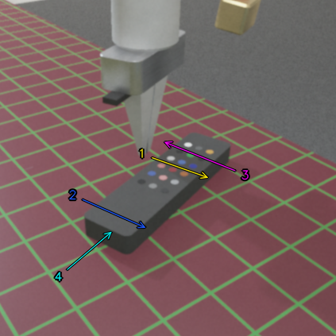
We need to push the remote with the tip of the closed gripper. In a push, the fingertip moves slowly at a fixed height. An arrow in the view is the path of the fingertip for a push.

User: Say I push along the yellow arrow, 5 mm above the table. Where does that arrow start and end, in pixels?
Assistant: From (151, 157) to (207, 177)

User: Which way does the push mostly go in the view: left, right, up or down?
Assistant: right

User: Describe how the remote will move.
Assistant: It slides, and turns clockwise by about 30° (seen from above).
